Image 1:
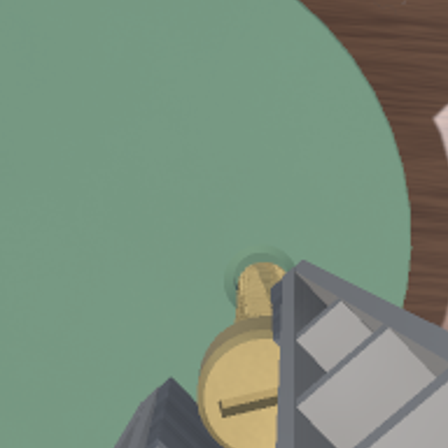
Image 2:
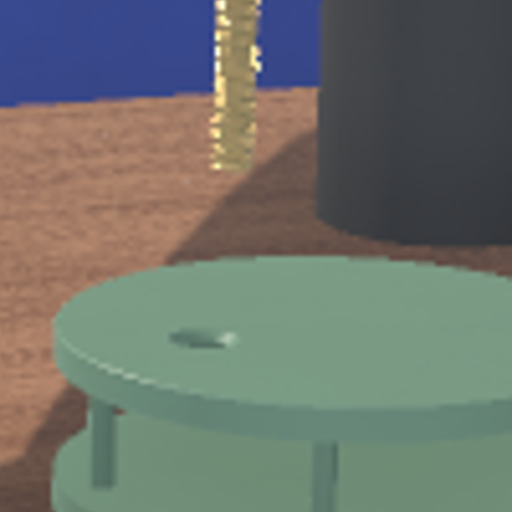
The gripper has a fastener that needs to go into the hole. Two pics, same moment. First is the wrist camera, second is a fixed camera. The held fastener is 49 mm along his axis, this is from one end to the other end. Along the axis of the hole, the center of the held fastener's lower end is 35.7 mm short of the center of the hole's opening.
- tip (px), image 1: [264, 287]
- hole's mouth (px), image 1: [261, 281]
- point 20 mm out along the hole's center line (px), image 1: [264, 308]
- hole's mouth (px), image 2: [203, 338]
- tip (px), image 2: [232, 166]
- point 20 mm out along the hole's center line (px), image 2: [206, 238]
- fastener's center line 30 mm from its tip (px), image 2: [237, 9]
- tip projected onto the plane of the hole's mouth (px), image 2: [228, 347]
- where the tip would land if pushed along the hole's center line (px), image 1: [258, 240]
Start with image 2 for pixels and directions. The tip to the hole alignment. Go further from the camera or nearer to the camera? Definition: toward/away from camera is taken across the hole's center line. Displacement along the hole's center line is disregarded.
further
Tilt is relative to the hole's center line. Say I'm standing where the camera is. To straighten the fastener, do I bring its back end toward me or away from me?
Toward
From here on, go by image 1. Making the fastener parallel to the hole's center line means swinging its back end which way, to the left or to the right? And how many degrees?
right, 1°
